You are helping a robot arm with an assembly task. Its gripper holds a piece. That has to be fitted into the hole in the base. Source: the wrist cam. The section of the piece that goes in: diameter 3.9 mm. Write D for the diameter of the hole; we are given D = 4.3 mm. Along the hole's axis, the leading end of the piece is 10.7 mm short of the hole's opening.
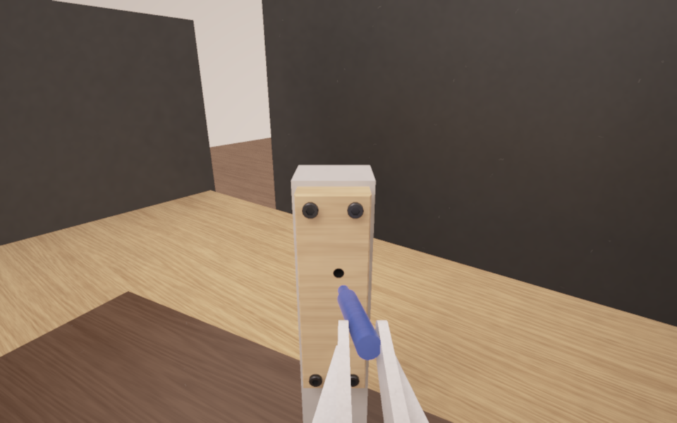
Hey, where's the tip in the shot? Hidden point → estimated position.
(342, 289)
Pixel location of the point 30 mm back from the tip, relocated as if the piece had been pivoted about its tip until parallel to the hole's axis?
(343, 351)
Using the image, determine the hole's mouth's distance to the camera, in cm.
13.4 cm
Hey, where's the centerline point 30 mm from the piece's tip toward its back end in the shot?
(361, 331)
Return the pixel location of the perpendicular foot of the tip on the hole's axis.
(338, 288)
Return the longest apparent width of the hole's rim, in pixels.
11 px
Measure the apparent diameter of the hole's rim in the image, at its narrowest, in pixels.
10 px
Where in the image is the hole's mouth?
(338, 273)
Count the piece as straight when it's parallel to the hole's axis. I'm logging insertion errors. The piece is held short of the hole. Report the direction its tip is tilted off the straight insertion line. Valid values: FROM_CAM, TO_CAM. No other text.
FROM_CAM
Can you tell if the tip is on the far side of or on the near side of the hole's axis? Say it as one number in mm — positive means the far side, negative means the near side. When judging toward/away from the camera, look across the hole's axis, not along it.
0.3
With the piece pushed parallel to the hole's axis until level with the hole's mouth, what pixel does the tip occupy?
(342, 273)
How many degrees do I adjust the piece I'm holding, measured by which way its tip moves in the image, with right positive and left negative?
9°
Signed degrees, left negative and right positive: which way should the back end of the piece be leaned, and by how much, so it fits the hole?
-9°
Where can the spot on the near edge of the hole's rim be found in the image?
(338, 268)
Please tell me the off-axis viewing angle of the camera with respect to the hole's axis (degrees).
30°
